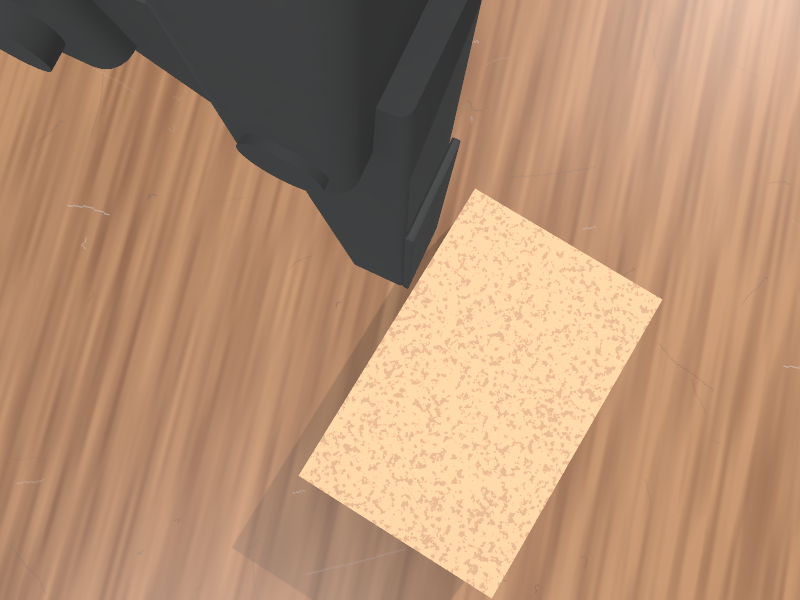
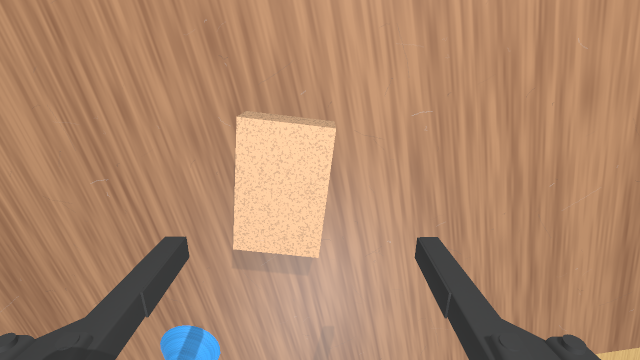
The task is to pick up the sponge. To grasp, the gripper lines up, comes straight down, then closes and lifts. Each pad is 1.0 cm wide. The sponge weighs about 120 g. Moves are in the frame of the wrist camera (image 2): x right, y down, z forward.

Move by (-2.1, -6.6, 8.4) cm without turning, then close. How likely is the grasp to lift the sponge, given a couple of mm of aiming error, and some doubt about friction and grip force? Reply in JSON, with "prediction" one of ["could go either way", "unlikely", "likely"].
{"prediction": "likely"}

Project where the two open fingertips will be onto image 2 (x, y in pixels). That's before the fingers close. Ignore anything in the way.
(209, 121) and (345, 121)

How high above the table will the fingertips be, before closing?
0.9 cm

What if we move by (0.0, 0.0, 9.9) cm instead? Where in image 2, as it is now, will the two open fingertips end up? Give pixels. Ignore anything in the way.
(246, 217) and (373, 217)
